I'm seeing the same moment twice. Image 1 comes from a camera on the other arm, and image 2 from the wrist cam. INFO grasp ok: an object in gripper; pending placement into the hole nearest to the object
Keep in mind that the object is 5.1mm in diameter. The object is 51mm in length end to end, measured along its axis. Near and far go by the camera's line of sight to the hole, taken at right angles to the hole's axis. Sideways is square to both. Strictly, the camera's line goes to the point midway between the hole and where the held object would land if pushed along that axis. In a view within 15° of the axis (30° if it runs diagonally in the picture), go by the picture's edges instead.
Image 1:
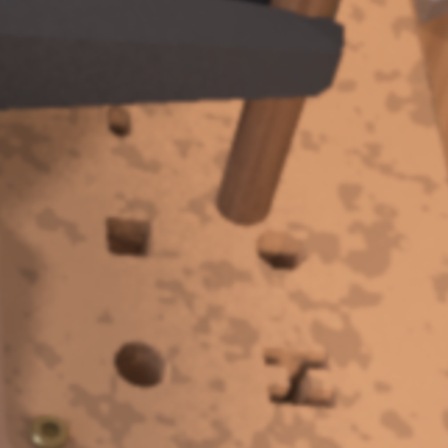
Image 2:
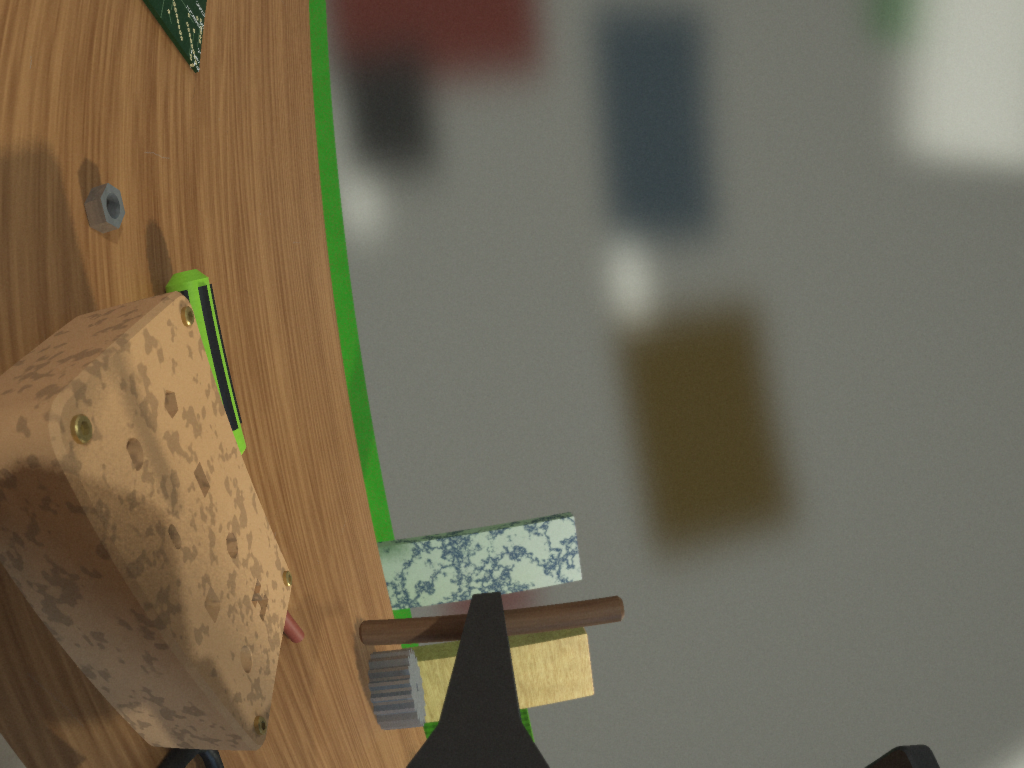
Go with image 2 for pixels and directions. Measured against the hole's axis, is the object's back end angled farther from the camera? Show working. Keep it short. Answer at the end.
If it were straight, the object would be seen about 76° from end-on
It's seen about 73° from end-on
Its back end leans 76 - 73 = 3° closer to the camera, so its tip points farther from the camera
=> No

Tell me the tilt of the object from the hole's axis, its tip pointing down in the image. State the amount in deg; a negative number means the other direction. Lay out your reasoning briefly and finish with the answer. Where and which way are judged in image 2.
Tip at [361, 633]
50 mm back along its center line: [617, 608]
If it were straight, that would be at [612, 593]
The difference has a component of 16.4 px down in the image
At about 5.02 px/mm, that's 16.4 / 5.02 = 3.3 mm
Its back end leans asin(3.3 / 50) = 4° that way, so its tip points up in the image
=> -4

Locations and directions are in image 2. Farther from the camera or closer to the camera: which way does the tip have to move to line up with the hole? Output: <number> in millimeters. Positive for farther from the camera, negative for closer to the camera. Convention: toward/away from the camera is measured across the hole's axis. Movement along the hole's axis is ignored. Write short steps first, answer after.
Image 2: tip at [361, 633], hole at [246, 659]
Image 1: tip at [241, 210], hole at [141, 364]
Let g be the gap along the axis, d the offset away from image 2's camera, and s the offset downward in image 2
s ≈ -3.6 mm
In image 2 it looks 23.2 mm out along the axis: 0.91 g + 0.42 d + 0.01 s = 23.2
In image 1 it looks 2.6 mm across the axis (right is positive): 0.89 d - 0.46 s = 2.6
Solving: g = 25.0 mm, d = 1.1 mm
=> -1.1
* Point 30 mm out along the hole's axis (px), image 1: [220, 185]
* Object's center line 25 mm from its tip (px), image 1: [298, 23]
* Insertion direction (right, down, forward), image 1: [-0.08, 0.59, 0.81]
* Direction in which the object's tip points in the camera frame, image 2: [-0.99, 0.12, 0.00]
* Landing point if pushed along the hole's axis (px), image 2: [247, 642]
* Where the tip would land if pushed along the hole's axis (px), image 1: [172, 356]

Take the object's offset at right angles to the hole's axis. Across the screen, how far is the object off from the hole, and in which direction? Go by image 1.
2.6 mm to the right

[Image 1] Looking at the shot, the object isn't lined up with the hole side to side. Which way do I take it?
Left
